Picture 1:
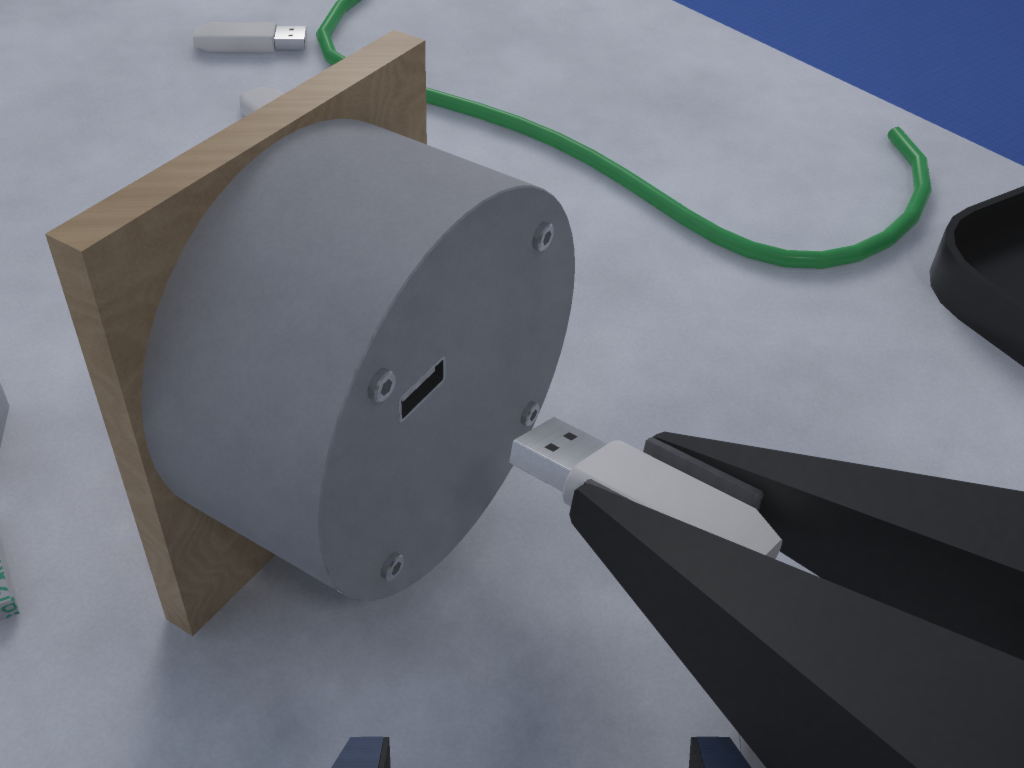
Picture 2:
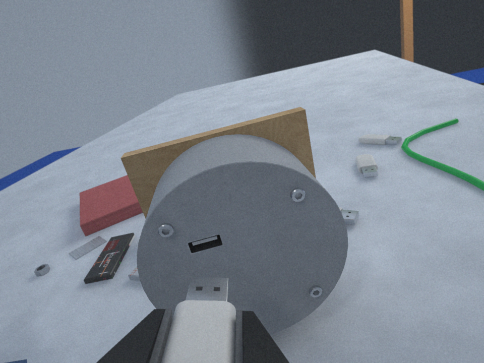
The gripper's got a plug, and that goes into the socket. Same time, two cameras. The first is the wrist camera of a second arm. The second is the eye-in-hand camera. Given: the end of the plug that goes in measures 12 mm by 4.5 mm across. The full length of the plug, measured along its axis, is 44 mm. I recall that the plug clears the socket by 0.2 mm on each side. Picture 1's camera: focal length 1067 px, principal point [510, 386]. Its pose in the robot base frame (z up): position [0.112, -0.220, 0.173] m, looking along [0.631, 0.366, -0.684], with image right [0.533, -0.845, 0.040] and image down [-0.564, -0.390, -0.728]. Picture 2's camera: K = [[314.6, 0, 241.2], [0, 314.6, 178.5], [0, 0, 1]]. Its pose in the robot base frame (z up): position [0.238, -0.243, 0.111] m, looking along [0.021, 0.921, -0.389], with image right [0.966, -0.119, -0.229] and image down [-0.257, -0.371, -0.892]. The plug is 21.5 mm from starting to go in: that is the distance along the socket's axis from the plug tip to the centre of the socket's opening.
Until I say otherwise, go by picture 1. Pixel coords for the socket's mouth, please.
[422, 388]
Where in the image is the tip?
[531, 438]
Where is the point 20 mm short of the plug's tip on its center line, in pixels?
[632, 491]
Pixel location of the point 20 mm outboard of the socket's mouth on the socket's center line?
[520, 435]
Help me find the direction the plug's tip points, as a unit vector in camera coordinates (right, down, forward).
[-0.79, -0.40, 0.47]
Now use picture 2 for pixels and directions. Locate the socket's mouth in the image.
[205, 243]
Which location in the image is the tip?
[209, 282]
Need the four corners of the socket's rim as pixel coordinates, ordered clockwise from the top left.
[187, 242], [219, 234], [222, 244], [191, 253]
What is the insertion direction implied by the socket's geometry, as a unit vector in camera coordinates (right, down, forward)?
[-0.12, -0.37, 0.92]
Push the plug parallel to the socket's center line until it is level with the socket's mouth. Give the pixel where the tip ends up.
[208, 244]
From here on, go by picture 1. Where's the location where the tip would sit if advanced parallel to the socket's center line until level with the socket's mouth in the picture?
[426, 388]
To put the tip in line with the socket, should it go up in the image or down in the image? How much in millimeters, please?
down, 0.3 mm
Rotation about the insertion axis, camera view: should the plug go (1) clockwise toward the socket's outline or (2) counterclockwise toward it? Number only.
2
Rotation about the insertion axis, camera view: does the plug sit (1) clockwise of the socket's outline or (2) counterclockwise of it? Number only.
1
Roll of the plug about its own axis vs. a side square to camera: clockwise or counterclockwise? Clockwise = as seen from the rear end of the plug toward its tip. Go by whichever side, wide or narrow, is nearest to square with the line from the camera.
counterclockwise
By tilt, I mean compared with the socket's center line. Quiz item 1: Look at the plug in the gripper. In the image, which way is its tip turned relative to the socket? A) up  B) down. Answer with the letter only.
A
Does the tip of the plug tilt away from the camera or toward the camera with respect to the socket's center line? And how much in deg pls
away, 7°
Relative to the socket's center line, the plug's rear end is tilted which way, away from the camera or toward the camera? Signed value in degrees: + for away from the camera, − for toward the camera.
-7
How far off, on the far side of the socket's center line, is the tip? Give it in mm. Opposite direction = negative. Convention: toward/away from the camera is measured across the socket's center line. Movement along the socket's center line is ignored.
1.1
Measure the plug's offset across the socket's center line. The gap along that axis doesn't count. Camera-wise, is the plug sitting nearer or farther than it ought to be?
farther
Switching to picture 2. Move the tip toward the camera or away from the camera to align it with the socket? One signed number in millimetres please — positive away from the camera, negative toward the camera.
-0.4
